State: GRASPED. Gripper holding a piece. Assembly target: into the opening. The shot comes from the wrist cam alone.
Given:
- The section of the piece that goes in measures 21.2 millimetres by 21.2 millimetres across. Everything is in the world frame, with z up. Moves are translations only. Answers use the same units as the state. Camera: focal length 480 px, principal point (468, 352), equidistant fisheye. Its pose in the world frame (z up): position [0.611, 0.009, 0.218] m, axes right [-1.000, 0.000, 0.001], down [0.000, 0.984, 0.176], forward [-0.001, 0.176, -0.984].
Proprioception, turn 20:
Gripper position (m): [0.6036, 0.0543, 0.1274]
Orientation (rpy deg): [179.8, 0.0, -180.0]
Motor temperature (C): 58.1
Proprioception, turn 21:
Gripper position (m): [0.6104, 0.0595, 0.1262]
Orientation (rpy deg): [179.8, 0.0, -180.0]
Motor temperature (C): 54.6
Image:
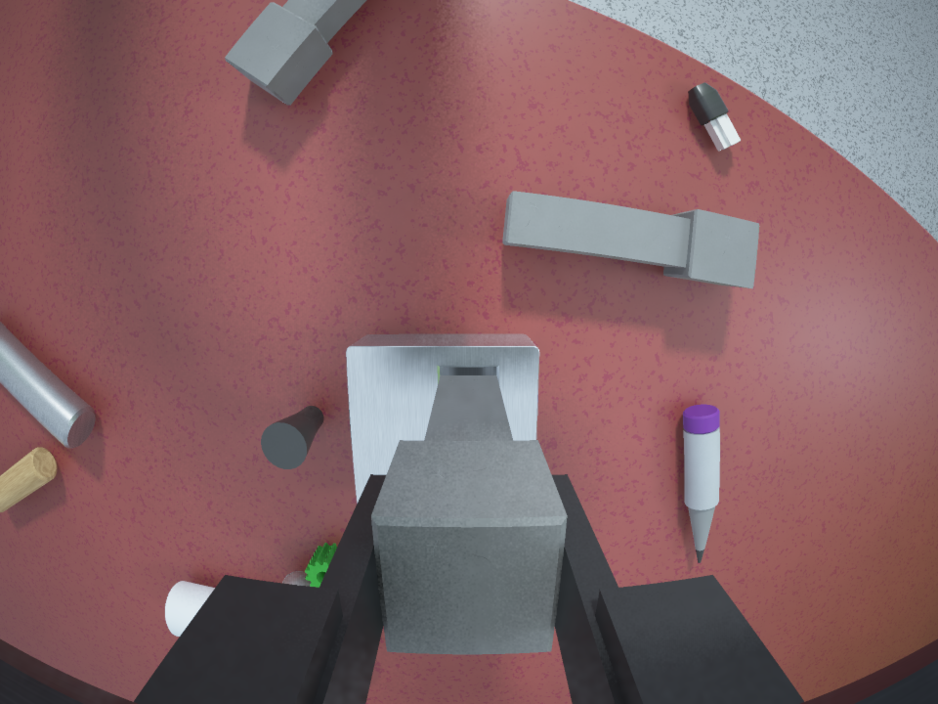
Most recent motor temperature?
54.6 C
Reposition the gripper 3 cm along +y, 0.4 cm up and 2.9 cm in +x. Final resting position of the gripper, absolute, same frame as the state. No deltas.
[0.6394, 0.0895, 0.1302]
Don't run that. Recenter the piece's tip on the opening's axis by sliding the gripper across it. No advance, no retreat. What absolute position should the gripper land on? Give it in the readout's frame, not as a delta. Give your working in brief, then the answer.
Now at [0.6104, 0.0595, 0.1262]
Move by [0.0000, -0.0003, 0.0000]
x: 0.6104 + 0.0000 = 0.6104
y: 0.0595 - 0.0003 = 0.0592
z: 0.1262 + 0.0000 = 0.1262
So: [0.6104, 0.0592, 0.1262]
